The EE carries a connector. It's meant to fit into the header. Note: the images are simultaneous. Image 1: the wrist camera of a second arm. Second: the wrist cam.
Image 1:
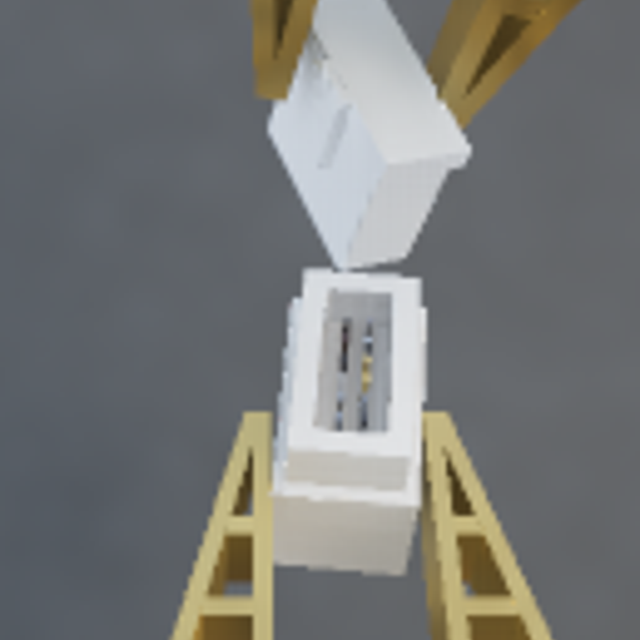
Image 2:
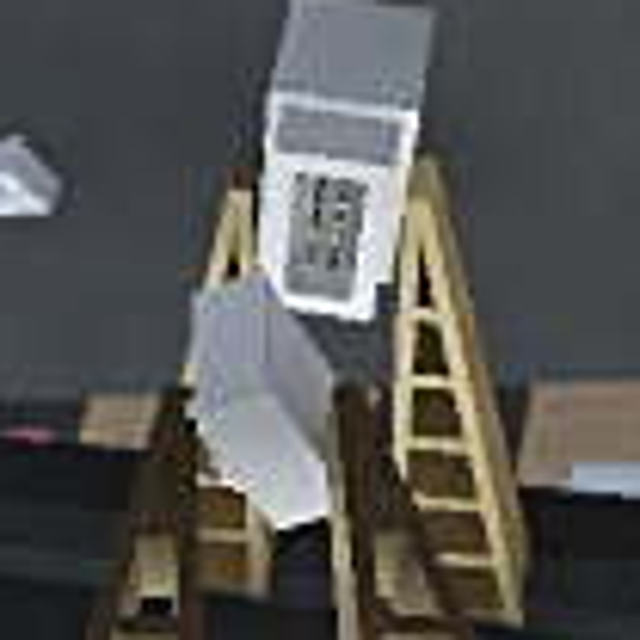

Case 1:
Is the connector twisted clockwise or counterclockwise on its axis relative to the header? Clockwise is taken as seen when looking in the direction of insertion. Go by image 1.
Counterclockwise
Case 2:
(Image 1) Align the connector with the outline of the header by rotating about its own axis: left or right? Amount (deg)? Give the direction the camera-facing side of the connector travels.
Left, 28°
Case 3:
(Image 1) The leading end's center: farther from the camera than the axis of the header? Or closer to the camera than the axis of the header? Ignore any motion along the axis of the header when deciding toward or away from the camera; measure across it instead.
Farther
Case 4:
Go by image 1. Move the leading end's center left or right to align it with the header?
Right
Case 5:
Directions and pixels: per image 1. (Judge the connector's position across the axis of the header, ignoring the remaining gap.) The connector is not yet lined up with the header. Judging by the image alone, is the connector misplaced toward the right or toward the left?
Toward the left
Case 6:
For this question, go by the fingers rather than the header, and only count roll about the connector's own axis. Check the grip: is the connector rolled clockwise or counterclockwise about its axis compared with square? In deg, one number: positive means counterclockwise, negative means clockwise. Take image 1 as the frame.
28
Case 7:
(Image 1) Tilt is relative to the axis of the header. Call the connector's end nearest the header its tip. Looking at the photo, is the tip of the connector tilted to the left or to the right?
To the left.
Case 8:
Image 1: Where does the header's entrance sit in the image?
(356, 359)
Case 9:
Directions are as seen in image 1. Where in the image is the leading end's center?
(335, 192)
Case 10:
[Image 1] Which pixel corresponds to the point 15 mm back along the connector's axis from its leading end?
(380, 75)
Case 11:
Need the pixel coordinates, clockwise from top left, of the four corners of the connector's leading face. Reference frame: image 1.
(265, 127), (334, 117), (409, 258), (337, 273)
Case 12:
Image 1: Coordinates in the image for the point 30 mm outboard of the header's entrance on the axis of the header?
(376, 157)
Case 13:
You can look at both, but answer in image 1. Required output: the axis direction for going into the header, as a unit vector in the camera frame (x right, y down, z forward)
[0.01, 0.52, 0.85]
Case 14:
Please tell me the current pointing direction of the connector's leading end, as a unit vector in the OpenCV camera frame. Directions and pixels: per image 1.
[-0.20, 0.50, 0.84]
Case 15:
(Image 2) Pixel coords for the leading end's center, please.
(265, 336)
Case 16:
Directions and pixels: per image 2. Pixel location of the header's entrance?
(323, 239)
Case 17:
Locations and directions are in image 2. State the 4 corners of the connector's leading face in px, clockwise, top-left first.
(189, 292), (262, 267), (337, 377), (268, 399)
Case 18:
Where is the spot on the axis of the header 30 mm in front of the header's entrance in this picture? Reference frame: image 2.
(279, 462)
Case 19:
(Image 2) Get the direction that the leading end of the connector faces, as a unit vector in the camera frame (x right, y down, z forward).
[-0.01, -0.78, 0.62]
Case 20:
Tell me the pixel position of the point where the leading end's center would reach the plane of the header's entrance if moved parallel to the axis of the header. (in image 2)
(295, 198)
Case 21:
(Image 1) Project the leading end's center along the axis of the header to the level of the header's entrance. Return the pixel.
(327, 315)
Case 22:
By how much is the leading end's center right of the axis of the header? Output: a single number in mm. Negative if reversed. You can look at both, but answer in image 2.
-3.7
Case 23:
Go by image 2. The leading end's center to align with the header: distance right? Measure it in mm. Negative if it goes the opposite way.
3.7
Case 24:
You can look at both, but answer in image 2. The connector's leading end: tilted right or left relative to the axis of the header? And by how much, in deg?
Left, 12°
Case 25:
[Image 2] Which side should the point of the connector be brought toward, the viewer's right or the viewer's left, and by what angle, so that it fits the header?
The viewer's right, 12°
